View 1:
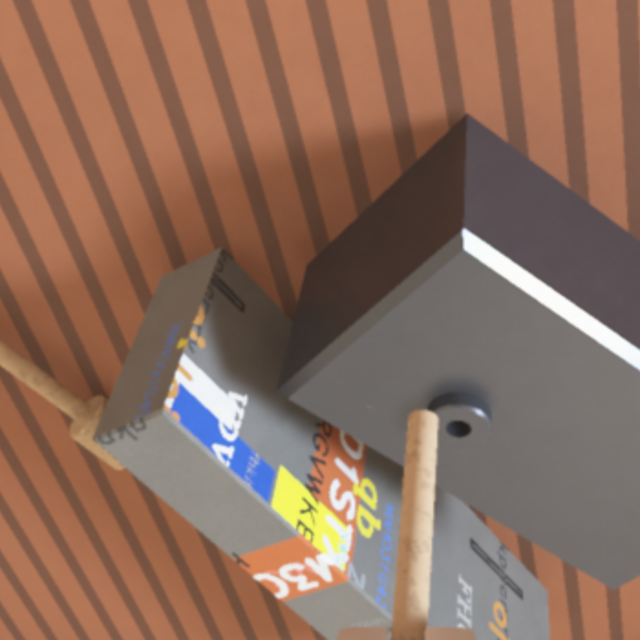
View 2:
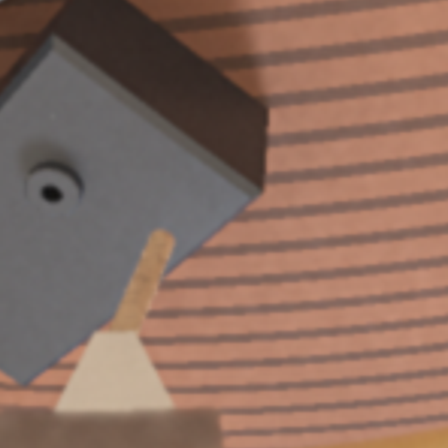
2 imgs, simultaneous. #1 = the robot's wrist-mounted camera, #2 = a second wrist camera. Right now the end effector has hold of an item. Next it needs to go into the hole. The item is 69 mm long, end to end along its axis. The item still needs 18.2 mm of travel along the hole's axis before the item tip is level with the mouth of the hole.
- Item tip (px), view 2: (162, 239)
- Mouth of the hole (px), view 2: (51, 194)
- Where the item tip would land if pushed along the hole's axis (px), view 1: (429, 326)
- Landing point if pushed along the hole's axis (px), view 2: (176, 181)
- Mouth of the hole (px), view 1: (458, 428)

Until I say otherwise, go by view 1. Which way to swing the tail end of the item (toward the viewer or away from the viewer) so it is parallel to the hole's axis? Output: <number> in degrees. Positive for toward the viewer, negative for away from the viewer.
+6
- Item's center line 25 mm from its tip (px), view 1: (411, 596)
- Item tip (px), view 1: (423, 418)
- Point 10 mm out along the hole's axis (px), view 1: (457, 478)
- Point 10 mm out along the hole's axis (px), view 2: (38, 223)

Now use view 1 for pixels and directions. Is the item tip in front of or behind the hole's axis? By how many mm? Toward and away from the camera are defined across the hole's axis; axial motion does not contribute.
In front, 24.6 mm
